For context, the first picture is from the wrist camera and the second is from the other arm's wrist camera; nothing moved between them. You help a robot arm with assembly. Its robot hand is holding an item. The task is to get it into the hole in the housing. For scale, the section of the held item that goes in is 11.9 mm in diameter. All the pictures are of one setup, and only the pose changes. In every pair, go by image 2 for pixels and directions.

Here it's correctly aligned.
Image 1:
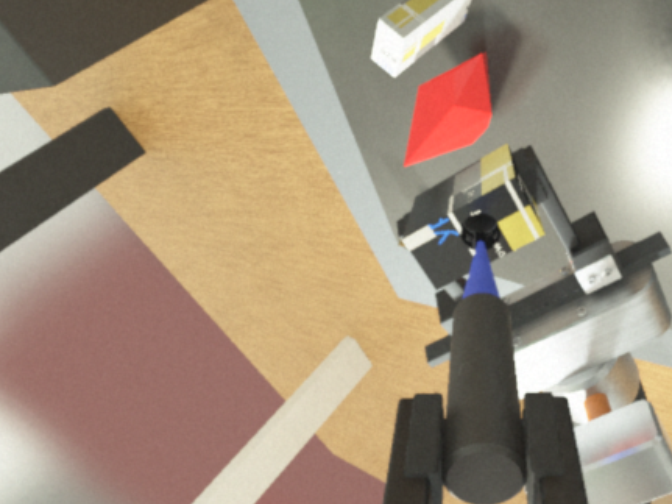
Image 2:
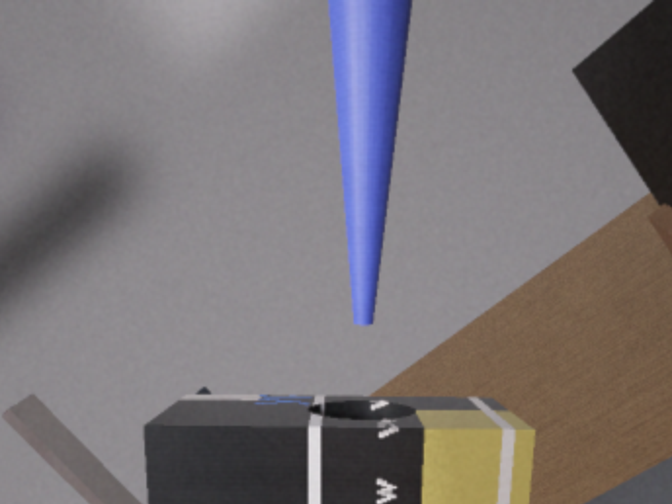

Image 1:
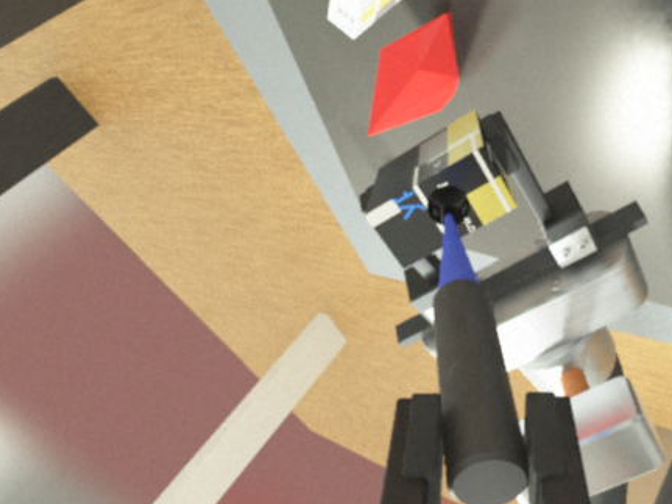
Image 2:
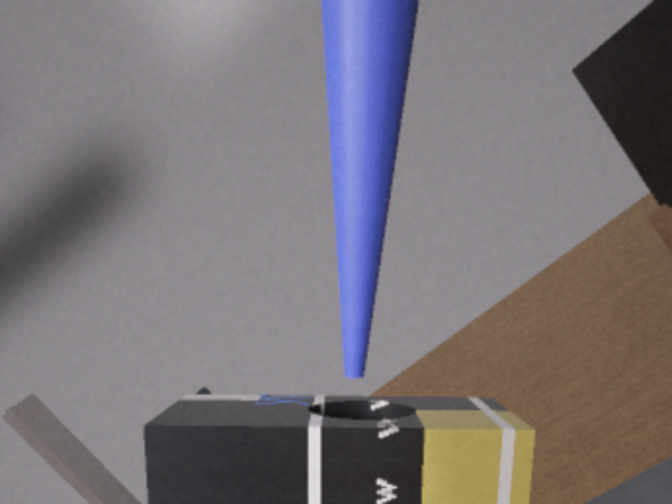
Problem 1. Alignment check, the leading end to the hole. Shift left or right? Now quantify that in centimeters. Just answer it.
Right, 0.10 cm

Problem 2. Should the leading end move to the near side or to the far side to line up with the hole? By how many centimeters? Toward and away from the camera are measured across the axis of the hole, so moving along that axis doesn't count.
Far side, 0.18 cm
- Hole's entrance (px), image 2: (361, 409)

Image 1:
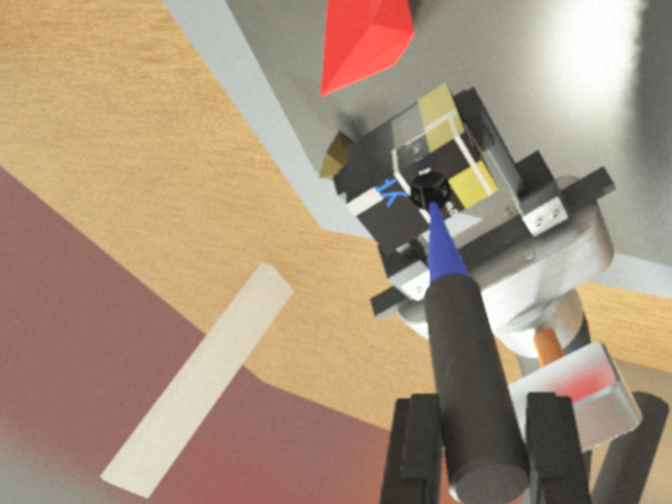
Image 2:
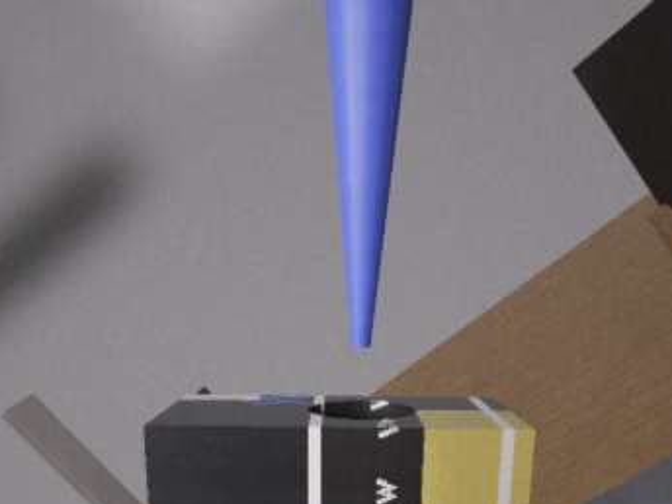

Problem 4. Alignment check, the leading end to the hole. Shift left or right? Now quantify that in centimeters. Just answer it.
Right, 0.03 cm

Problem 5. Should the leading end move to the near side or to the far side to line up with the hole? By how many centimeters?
Far side, 0.07 cm
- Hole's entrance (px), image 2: (361, 409)

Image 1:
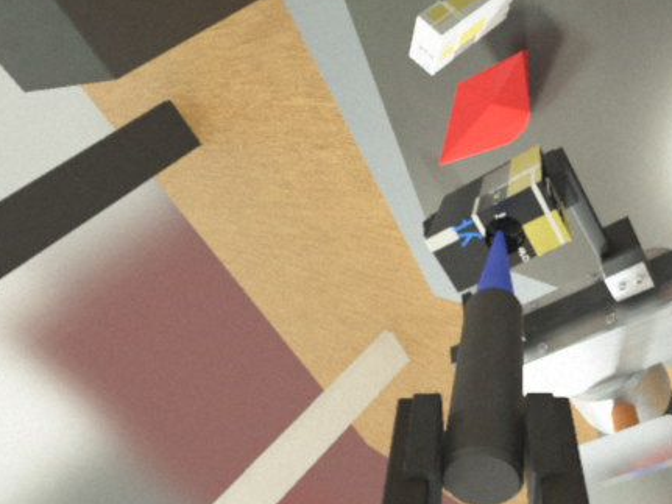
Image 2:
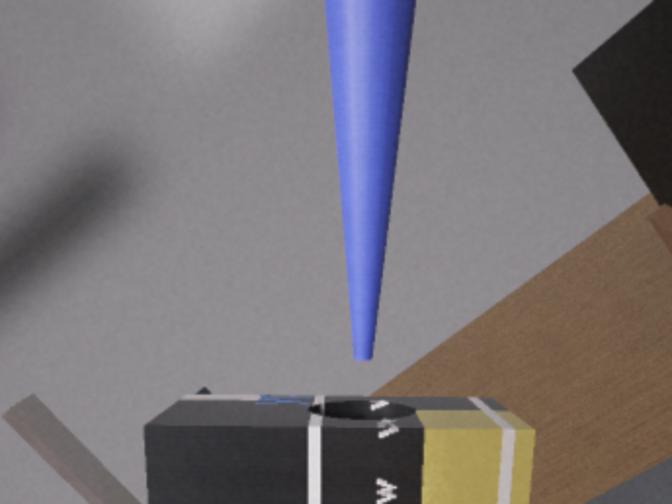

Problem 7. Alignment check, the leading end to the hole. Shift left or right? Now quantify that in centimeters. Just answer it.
Left, 0.01 cm

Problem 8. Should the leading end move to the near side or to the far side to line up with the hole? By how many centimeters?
Near side, 0.32 cm
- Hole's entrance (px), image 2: (361, 409)

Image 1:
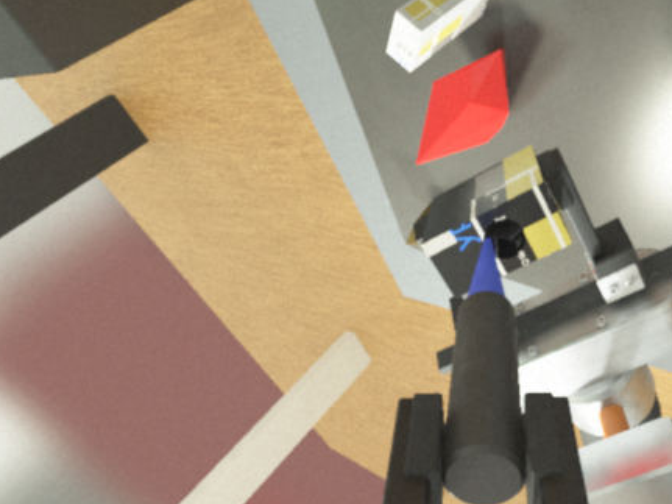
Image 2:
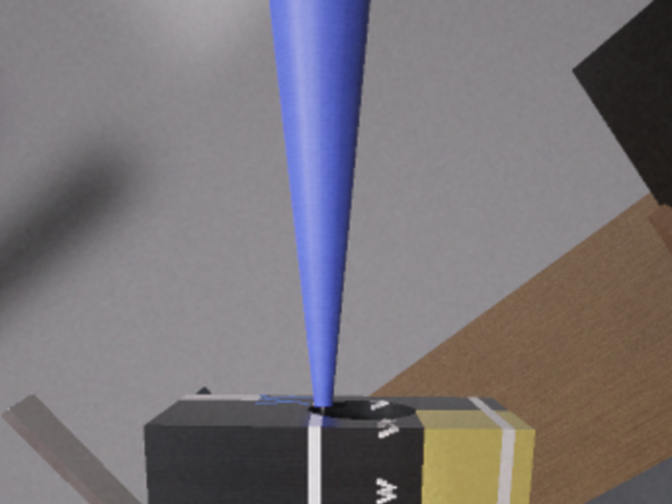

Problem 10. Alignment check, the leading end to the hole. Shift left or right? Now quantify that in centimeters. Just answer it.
Right, 0.50 cm

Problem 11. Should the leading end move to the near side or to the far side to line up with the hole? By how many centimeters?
Near side, 0.22 cm
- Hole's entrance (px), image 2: (361, 409)
